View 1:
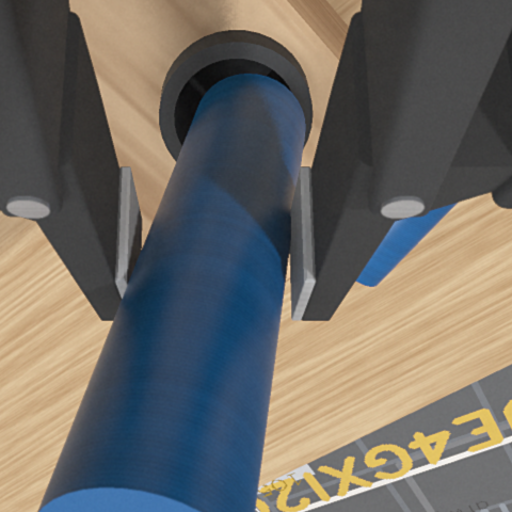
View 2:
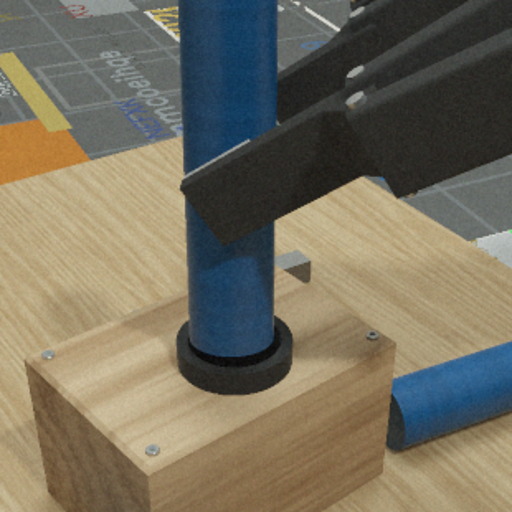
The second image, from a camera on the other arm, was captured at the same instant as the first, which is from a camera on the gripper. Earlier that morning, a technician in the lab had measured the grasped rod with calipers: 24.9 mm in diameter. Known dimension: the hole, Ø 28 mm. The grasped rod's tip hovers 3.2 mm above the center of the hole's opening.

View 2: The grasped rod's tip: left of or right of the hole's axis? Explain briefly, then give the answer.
Tip at [231, 336], hole at [234, 338]
Gap along the axis ≈ 3.2 mm
Pushed straight in, it lands at [231, 345]
Its miss has a component of 2.9 px left
Scale that way ≈ 3.35 px/mm
Offset = 2.9 / 3.35 = 0.9 mm
Answer: Left

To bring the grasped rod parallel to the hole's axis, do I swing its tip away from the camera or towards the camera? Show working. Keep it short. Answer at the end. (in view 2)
If it were straight, the grasped rod would be seen about 54° from end-on
It's seen about 62° from end-on
Its back end leans 62 - 54 = 8° away from the camera, so its tip points towards the camera
Answer: Away

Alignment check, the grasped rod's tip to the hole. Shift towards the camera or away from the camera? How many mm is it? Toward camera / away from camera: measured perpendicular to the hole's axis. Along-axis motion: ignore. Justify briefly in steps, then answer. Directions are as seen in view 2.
View 2: tip at [231, 336], hole at [234, 338]
View 1: tip at [249, 128], hole at [235, 119]
Let g be the gap along the axis, d the offset away from view 2's camera, and s the offset to the right in view 2
s ≈ -0.9 mm
In view 2 it looks 0.7 mm out along the axis: 0.81 g + 0.59 d = 0.7
In view 1 it looks 3.1 mm across the axis (right is positive): -1.0 d - 0.07 s = 3.1
Solving: g = 3.1 mm, d = -3.0 mm
Answer: Away, 3.0 mm

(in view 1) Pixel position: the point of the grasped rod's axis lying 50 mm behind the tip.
[216, 255]

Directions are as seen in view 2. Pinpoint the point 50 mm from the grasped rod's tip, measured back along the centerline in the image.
[229, 172]

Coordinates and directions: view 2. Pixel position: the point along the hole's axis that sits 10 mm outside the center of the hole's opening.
[234, 311]

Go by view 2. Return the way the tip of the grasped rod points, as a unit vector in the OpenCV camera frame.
[-0.02, 0.86, 0.50]

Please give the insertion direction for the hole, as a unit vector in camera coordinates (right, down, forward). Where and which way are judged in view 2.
[-0.02, 0.78, 0.62]

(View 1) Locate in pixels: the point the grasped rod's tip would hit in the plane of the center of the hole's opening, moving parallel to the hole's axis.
[249, 121]
